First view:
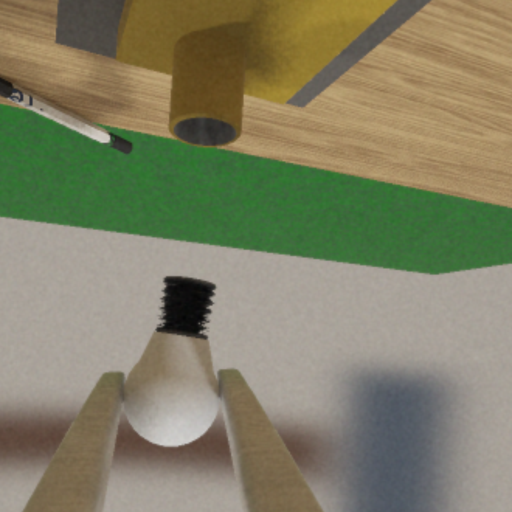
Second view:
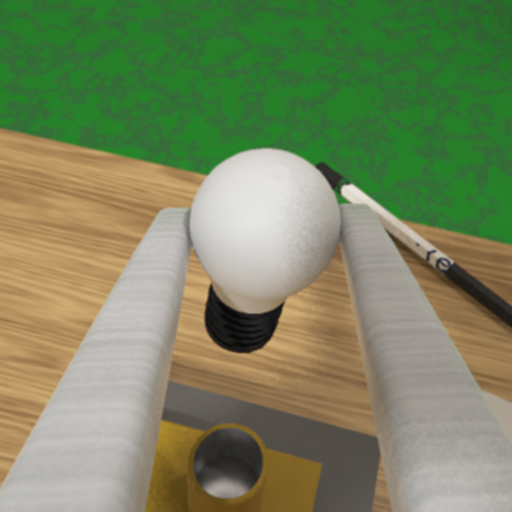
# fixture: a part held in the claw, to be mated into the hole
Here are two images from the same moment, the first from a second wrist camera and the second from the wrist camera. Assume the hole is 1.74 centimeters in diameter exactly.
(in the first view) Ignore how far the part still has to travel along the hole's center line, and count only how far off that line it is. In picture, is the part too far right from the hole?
No
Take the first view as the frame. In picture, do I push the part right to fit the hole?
Yes
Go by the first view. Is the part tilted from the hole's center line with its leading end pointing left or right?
right
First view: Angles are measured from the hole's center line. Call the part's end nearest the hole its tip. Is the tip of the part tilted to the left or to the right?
The tip is tilted to the right.
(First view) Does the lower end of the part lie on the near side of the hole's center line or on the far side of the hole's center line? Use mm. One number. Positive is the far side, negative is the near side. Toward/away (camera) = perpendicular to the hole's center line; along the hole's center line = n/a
15.1
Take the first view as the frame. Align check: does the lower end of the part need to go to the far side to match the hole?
no
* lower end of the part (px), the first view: (190, 281)
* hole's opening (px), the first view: (204, 132)
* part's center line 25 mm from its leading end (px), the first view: (177, 362)
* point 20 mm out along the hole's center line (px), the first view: (200, 203)
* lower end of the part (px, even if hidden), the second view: (239, 321)
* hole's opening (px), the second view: (228, 461)
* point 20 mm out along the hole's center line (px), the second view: (231, 425)
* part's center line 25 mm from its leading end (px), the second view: (257, 256)
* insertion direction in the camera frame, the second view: [-0.11, 0.73, 0.68]
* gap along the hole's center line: 39.7 mm
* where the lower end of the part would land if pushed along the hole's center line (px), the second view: (233, 404)
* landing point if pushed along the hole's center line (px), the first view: (198, 153)
